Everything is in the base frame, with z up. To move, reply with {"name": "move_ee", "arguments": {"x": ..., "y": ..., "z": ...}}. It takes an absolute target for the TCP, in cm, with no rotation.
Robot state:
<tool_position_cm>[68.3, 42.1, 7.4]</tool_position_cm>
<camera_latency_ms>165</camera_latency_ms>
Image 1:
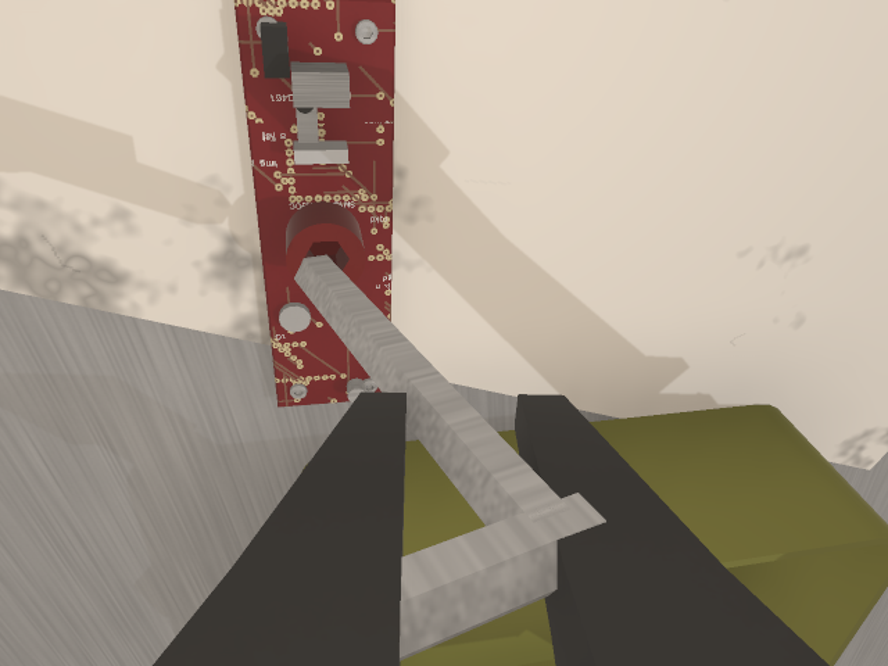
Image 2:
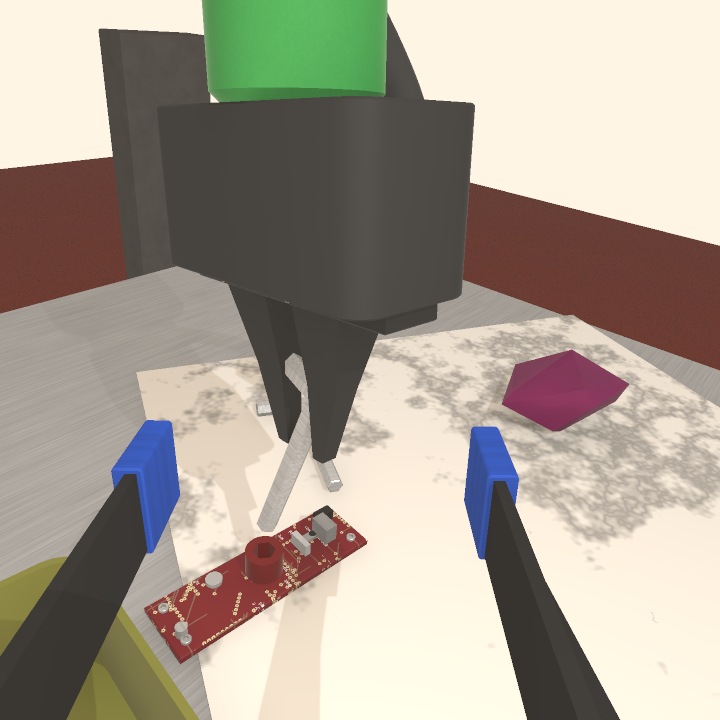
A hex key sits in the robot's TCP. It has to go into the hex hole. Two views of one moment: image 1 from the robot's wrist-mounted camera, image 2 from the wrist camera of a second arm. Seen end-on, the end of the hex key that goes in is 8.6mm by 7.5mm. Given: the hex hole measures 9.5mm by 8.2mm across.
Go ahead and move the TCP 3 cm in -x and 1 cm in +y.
{"name": "move_ee", "arguments": {"x": 65.3, "y": 43.1, "z": 7.4}}

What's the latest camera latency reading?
165 ms

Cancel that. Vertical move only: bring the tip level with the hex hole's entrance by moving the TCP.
{"name": "move_ee", "arguments": {"x": 68.3, "y": 42.1, "z": 6.3}}
